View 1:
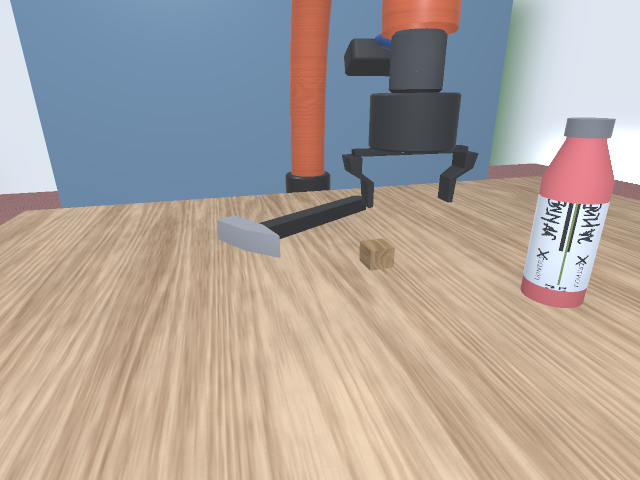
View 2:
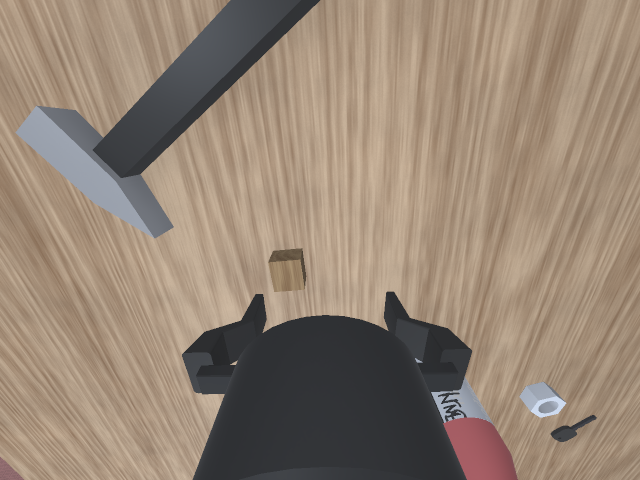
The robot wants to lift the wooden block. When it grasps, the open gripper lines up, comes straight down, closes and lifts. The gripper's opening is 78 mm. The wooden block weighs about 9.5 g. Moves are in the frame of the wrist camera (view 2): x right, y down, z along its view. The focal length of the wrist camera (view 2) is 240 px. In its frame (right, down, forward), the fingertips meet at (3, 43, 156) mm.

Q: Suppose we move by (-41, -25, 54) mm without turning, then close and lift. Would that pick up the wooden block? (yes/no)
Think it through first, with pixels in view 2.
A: Open fingertips: (233, 261) and (321, 259)
Their height above the table: 4 mm
Way in: clear.
The fingers overlap it by 18 mm from their tips.
Width at the pads: 25 mm
Once gripped, the pads press on it head-on.
Weight: about 9.5 g
Center of mass: (288, 269), 7 mm horizontally from the middle of where it's gripped
The pads can hold that.
Answer: yes

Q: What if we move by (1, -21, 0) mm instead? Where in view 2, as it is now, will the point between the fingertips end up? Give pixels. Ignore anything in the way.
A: (326, 273)

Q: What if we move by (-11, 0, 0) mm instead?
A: (307, 306)

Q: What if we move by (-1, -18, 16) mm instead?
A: (322, 275)

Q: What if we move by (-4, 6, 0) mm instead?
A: (319, 315)
